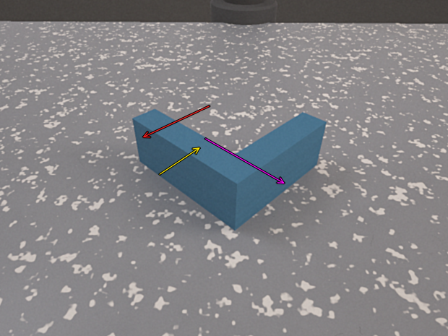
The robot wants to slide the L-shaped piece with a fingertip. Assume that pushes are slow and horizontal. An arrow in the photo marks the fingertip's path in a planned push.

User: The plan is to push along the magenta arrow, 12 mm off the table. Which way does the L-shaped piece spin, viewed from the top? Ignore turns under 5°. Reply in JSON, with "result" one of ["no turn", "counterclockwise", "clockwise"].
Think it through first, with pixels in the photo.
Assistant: The push goes from (205, 138) to (283, 183).
In the photo, it goes mostly right.
The center of mass is at (229, 162). Projected to the push's height, it's at (229, 167).
The push's line passes above the center of mass.
Pushing right, above the center of mass, turns it clockwise.
Answer: {"result": "clockwise"}
